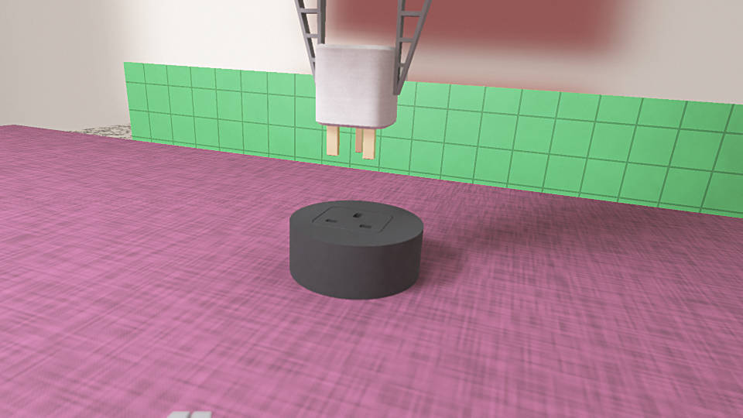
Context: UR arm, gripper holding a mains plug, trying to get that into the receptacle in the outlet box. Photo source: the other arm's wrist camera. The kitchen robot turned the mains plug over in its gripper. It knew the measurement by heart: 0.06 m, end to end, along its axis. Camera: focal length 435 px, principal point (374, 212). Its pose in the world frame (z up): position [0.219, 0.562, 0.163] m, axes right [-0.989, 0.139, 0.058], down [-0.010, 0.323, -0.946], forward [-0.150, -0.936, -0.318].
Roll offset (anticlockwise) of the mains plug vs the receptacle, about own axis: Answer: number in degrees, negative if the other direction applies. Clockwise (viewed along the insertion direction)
0
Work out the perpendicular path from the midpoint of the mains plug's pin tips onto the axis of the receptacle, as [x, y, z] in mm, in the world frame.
[-0.2, 0.1, 0.0]
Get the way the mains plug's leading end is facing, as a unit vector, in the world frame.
[-0.03, -0.01, -1.00]
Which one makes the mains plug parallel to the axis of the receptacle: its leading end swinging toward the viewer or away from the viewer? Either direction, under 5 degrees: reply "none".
none
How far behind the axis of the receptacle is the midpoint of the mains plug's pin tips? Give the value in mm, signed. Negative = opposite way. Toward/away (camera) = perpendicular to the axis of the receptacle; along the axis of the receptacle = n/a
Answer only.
0.1
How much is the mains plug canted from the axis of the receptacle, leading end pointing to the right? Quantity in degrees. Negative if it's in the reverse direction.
1
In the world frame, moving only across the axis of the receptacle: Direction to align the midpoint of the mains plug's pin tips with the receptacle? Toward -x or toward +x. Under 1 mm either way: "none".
none
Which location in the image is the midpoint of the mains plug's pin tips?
(356, 153)
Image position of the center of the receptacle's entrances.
(353, 218)
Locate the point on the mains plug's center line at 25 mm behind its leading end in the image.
(357, 111)
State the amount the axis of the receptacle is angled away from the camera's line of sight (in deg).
70 degrees
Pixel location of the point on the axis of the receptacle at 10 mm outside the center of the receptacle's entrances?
(354, 203)
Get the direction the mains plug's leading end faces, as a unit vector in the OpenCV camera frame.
[-0.03, 0.94, 0.33]
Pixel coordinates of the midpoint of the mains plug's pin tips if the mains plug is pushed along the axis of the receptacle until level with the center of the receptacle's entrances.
(353, 218)
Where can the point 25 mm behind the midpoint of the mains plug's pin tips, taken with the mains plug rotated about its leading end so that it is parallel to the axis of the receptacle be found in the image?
(358, 111)
